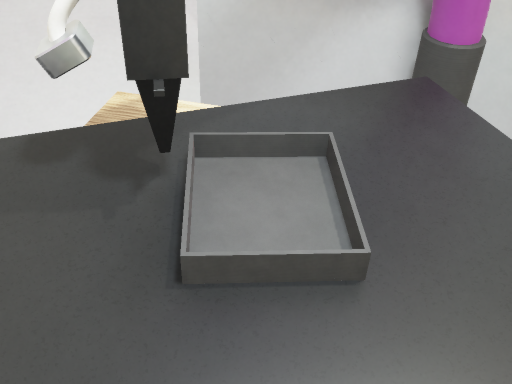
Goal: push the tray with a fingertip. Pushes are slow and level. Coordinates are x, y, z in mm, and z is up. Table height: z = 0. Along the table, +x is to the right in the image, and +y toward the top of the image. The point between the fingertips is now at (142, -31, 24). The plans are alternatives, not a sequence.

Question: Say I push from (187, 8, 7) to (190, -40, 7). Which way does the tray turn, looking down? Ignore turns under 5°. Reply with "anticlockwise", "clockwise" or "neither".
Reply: anticlockwise

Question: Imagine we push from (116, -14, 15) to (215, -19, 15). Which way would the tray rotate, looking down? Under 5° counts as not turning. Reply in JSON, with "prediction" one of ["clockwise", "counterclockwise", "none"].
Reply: {"prediction": "clockwise"}

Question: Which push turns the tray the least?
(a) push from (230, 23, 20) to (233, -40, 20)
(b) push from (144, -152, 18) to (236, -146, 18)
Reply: (a)

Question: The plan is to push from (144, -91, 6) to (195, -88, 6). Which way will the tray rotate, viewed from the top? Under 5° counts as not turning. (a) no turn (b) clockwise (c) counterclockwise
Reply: a

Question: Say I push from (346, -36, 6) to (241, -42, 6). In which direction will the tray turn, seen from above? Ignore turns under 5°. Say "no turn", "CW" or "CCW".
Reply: CCW

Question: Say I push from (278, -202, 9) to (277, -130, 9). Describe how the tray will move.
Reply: It slides, and turns counterclockwise by about 15° (seen from above).

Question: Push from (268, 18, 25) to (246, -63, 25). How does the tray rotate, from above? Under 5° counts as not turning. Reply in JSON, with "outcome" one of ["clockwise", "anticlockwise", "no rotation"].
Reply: {"outcome": "no rotation"}
